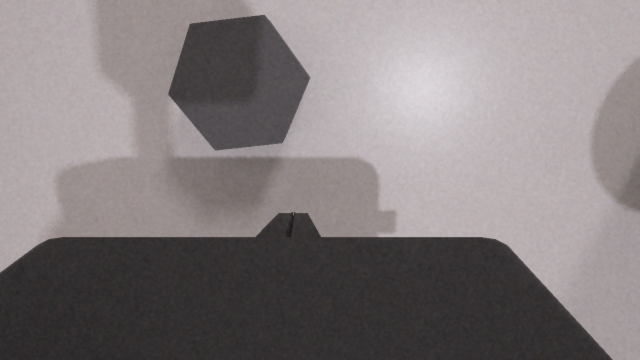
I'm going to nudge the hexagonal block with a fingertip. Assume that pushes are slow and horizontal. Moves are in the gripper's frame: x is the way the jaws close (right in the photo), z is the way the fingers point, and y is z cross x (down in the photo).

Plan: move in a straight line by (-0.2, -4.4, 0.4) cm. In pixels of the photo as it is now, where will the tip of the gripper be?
(286, 113)

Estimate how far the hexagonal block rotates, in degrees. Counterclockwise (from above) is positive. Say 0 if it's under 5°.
12
